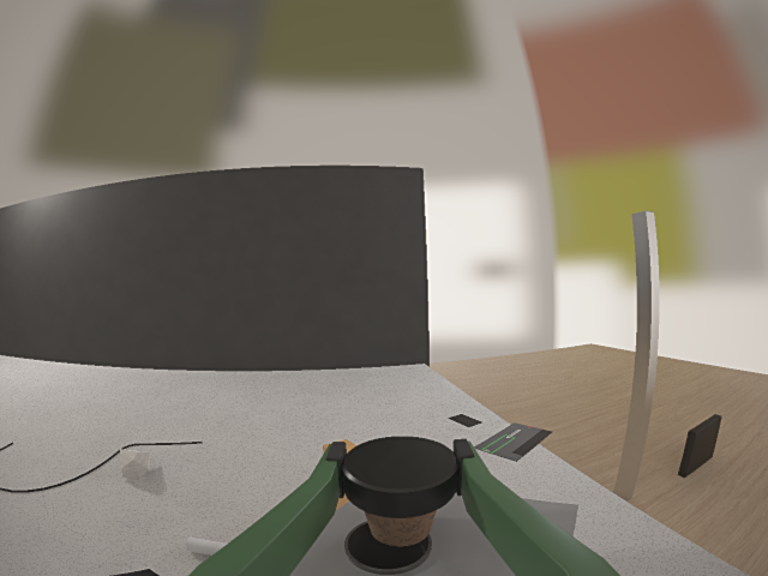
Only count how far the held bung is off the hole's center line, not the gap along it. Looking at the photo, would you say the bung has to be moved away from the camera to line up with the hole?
No
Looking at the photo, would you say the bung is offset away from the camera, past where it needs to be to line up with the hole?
Yes
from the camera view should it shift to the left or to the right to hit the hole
to the left
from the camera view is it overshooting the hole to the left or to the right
to the right
